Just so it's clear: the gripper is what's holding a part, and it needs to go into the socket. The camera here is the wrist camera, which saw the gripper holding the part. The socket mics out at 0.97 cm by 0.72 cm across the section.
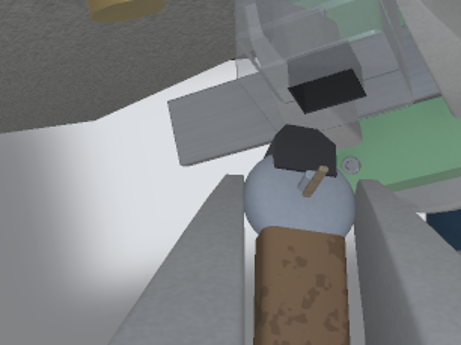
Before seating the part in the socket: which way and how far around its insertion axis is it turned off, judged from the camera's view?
clockwise 39°

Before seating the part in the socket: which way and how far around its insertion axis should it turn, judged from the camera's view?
counterclockwise 39°

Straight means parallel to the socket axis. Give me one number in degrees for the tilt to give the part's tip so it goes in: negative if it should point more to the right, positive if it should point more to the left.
+3°

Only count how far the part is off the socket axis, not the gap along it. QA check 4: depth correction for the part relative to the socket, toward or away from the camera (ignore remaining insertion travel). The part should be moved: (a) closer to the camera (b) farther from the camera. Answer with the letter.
a

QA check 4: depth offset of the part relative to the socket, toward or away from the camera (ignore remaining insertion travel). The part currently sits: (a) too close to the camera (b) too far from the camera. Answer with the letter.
b

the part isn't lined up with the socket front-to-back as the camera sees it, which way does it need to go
forward, toward the camera

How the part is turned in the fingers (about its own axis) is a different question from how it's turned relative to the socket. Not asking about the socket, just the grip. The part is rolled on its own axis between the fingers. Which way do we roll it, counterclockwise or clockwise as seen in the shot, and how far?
Counterclockwise, 12°

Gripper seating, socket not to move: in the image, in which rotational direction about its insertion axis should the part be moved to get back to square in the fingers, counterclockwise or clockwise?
Counterclockwise

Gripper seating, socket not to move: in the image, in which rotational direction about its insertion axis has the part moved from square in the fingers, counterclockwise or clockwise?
Clockwise

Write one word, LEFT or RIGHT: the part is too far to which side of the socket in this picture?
LEFT

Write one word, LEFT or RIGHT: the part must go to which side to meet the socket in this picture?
RIGHT
